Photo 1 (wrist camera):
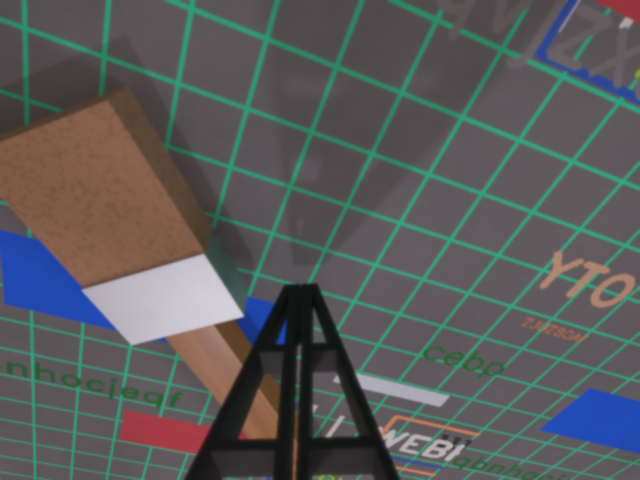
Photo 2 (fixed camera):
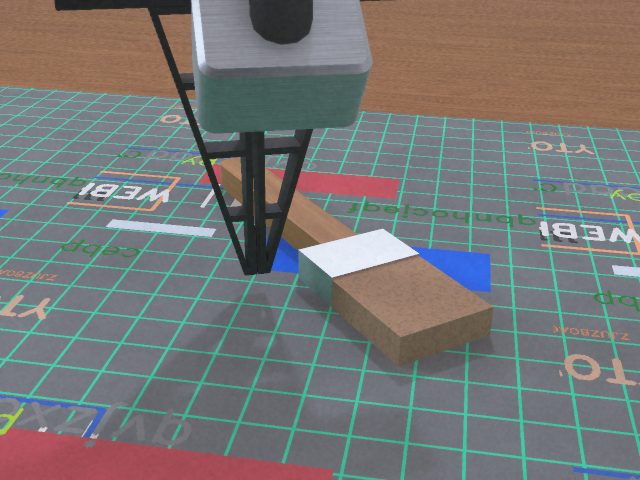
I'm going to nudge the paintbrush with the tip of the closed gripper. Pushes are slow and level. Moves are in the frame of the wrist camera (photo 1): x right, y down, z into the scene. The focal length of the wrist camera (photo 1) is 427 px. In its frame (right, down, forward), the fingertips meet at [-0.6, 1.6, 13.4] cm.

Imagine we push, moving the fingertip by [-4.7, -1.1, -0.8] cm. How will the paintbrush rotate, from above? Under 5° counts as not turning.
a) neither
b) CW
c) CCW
c

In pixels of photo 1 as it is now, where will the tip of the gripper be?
[139, 256]
